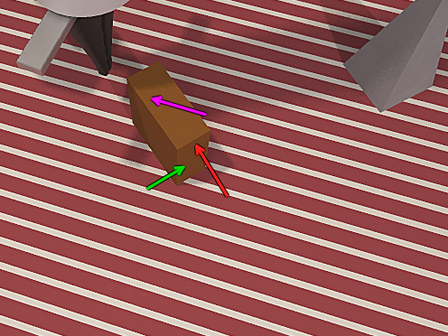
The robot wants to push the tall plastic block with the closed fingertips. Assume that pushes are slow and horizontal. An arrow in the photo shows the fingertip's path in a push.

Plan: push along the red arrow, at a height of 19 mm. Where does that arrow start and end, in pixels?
From (227, 195) to (196, 146)

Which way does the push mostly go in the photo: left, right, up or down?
up

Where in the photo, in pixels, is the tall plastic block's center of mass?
(167, 126)

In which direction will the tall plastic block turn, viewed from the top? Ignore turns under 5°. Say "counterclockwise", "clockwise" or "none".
counterclockwise
